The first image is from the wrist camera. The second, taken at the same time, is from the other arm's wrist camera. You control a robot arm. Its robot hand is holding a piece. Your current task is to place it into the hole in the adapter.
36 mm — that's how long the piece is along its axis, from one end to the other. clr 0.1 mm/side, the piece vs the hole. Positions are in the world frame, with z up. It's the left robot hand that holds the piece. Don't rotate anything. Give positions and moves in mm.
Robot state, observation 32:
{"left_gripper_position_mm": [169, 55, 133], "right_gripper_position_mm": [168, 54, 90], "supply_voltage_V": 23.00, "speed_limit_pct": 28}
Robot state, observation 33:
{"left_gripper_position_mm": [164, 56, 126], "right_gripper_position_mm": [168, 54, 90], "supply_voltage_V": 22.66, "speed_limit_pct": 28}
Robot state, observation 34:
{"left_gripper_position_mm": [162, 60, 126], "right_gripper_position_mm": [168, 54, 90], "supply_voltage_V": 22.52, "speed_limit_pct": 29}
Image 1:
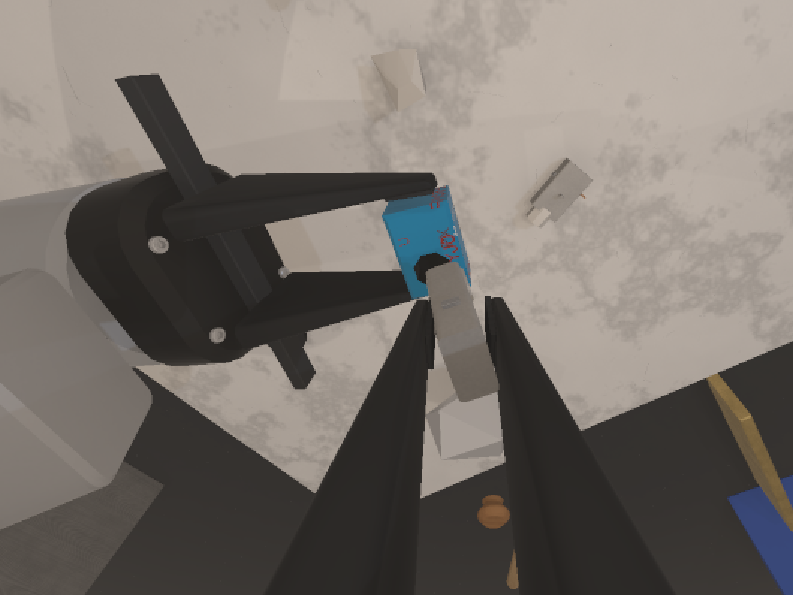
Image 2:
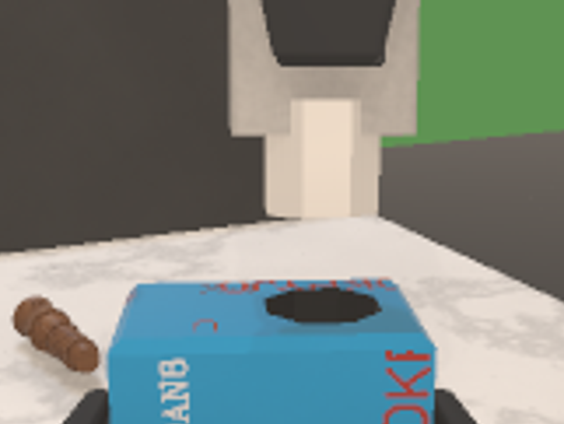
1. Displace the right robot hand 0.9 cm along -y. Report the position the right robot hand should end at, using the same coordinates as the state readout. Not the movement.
[168, 45, 90]
